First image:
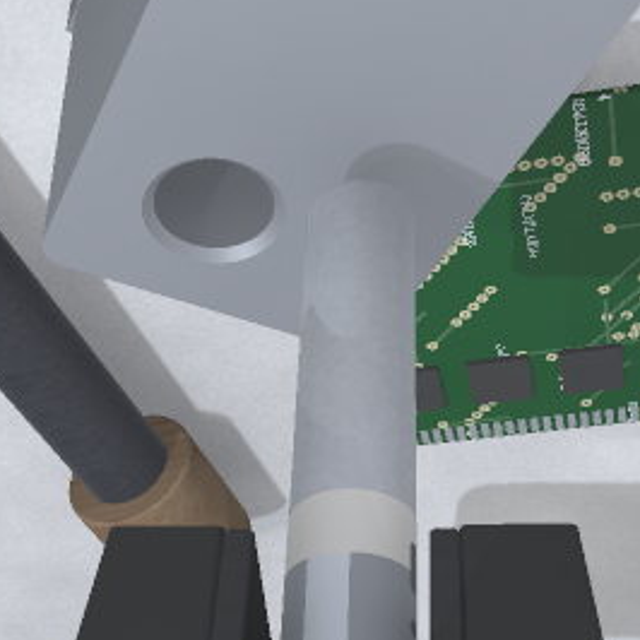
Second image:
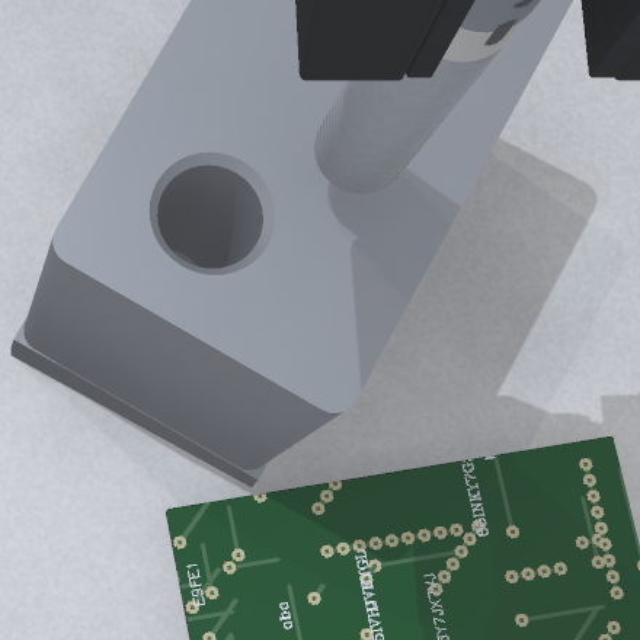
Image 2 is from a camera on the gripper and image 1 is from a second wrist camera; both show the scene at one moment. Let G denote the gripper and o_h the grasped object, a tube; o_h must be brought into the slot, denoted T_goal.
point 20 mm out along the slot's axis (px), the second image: [259, 138]
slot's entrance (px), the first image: [213, 212]
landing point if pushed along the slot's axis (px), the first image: [357, 166]
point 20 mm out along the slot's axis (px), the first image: [208, 374]
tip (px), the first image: [361, 214]
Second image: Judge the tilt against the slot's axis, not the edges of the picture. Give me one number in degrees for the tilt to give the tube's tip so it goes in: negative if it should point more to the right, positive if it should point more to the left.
+4°
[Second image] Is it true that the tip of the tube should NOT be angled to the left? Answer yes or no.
no
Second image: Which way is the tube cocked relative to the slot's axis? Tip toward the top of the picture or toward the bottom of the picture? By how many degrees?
up, 1°
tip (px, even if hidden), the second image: [358, 152]
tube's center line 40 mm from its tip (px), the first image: [349, 615]
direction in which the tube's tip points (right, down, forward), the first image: [0.02, -0.81, 0.59]
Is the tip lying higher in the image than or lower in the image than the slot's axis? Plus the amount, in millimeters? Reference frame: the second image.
higher, 5 mm
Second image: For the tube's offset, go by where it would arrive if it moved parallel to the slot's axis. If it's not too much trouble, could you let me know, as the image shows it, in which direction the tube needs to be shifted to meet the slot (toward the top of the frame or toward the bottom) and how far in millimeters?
Toward the bottom of the frame, 5 mm
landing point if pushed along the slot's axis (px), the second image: [339, 175]
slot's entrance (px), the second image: [212, 213]
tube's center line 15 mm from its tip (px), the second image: [399, 93]
